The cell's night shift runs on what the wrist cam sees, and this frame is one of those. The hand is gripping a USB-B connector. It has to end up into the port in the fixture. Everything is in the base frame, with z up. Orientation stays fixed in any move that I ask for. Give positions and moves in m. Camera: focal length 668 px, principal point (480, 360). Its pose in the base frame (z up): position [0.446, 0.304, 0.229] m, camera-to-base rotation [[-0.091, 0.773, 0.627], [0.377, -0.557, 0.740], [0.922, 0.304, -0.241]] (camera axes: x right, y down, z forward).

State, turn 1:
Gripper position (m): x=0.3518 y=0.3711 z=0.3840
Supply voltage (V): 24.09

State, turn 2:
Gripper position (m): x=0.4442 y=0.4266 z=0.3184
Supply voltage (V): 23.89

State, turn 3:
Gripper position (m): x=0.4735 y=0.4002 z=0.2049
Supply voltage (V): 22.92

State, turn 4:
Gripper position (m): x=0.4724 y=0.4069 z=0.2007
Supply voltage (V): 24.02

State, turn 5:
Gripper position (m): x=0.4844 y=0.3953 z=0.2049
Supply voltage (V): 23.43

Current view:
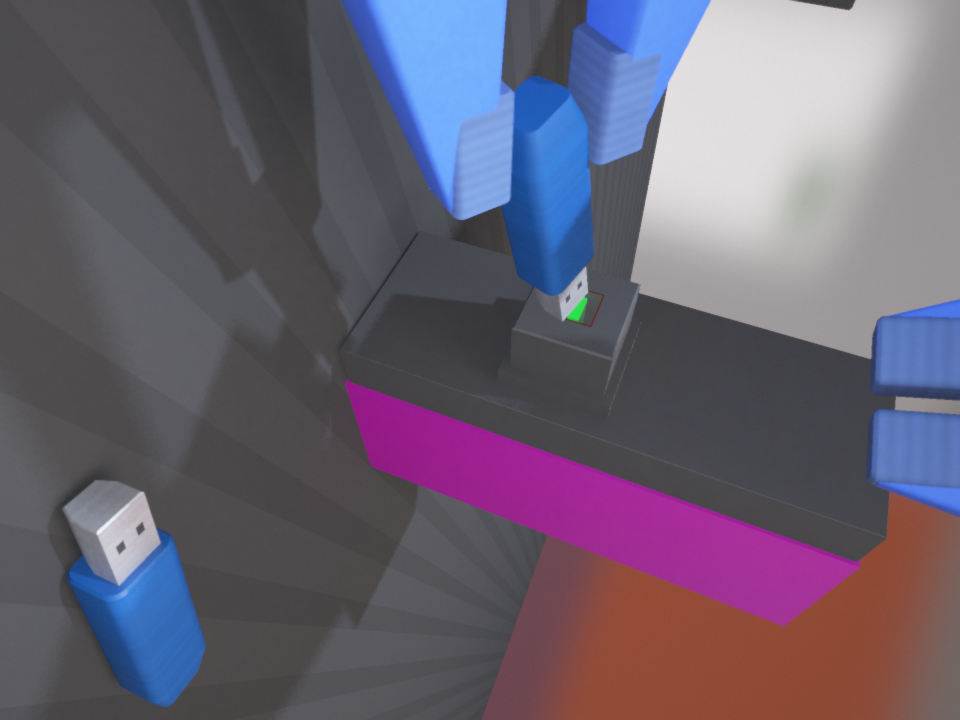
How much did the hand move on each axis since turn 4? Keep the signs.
x=0.0120 y=-0.0116 z=0.0042
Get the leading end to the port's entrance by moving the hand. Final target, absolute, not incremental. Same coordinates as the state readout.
x=0.4885 y=0.4010 z=0.2076
